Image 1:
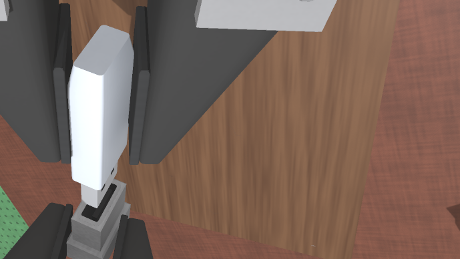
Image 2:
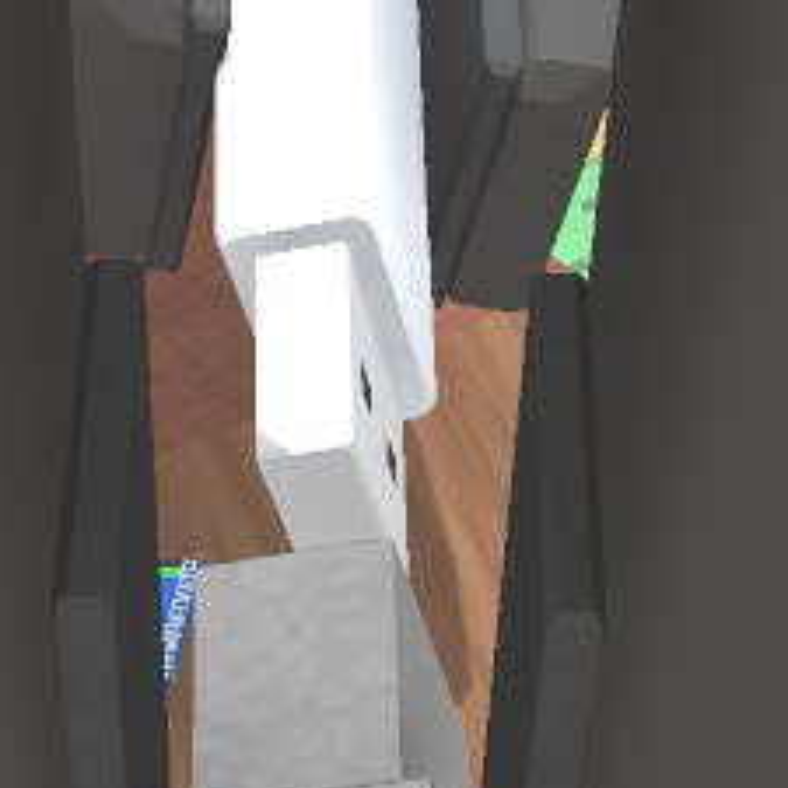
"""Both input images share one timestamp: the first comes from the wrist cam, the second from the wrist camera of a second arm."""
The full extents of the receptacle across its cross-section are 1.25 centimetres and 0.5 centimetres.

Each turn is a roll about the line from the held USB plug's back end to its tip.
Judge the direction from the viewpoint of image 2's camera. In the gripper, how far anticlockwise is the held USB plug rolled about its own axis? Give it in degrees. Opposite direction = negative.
25.2
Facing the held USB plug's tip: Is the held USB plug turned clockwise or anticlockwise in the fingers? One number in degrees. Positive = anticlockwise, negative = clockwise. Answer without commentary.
25.2
